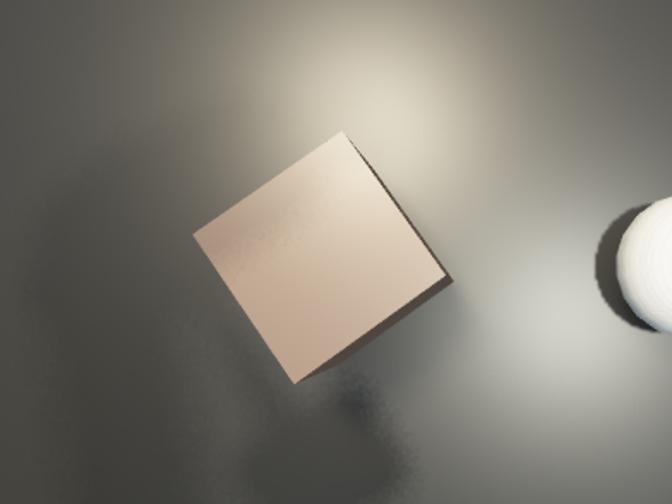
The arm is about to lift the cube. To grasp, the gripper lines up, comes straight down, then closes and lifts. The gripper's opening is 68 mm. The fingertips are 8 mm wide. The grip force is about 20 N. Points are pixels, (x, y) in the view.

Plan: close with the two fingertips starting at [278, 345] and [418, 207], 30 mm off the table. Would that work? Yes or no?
Yes
